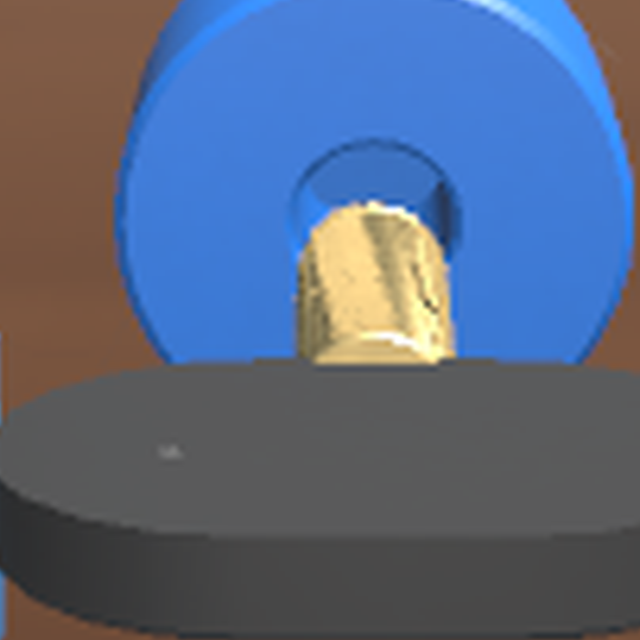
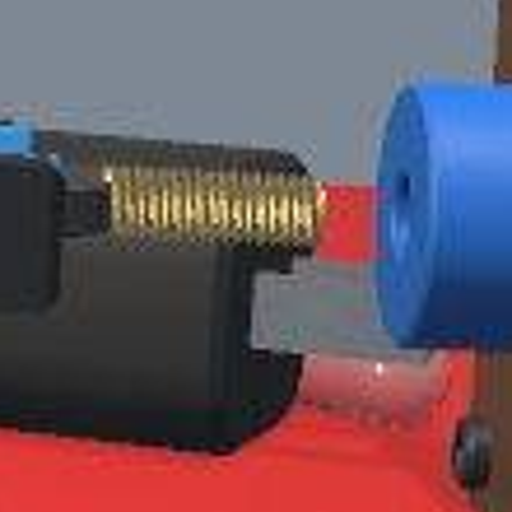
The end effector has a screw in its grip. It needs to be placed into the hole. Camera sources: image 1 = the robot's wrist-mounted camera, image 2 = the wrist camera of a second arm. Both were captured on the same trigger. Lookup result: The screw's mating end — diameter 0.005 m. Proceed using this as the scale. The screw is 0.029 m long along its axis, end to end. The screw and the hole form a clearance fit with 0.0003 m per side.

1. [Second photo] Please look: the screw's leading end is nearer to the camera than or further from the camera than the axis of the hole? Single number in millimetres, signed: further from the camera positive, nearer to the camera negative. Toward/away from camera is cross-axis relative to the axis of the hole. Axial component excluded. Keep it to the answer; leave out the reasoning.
0.1
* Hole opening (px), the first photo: [374, 224]
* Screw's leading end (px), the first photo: [371, 272]
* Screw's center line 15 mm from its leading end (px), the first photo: [375, 415]
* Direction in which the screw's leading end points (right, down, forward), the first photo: [0.00, -0.26, 0.97]
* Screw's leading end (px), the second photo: [317, 211]
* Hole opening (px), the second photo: [400, 214]
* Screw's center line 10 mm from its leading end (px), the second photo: [170, 203]
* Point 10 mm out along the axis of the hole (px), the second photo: [254, 206]
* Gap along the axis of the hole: 5.6 mm
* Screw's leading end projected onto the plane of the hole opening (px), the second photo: [400, 215]
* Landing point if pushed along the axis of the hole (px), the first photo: [370, 226]
